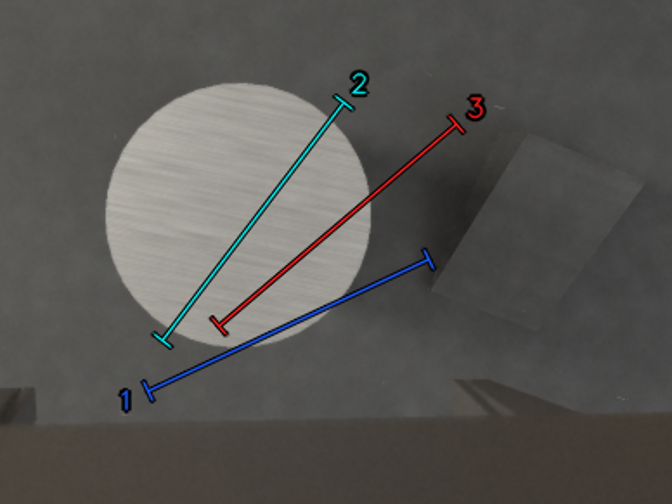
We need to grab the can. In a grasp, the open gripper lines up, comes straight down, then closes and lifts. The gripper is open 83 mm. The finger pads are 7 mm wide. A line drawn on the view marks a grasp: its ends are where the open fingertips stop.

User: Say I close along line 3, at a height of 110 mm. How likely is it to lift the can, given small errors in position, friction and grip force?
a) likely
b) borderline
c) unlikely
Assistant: c
